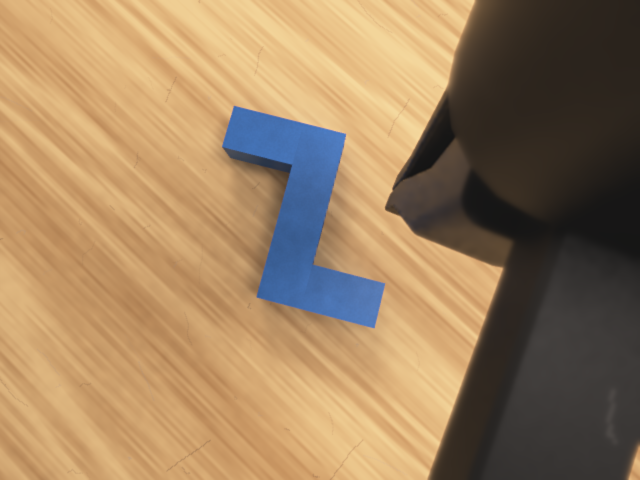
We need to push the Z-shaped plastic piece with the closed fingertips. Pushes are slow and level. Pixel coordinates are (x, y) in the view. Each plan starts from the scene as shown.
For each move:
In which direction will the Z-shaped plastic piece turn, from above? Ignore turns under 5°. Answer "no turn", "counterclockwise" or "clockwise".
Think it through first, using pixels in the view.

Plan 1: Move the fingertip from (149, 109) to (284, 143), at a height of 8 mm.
Center of mass: (303, 216)
Looking along the push, its line passes 33 mm left of the center of mass.
Pushing on the left turns it clockwise.
Answer: clockwise

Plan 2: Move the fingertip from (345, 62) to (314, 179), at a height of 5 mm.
Center of mass: (303, 216)
Looking along the push, its line passes 1 mm left of the center of mass.
That leaves almost no lever to turn it.
Answer: no turn

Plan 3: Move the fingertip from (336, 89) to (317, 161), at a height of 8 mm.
Center of mass: (303, 216)
The line of the push goes through the center of mass.
That leaves almost no lever to turn it.
Answer: no turn
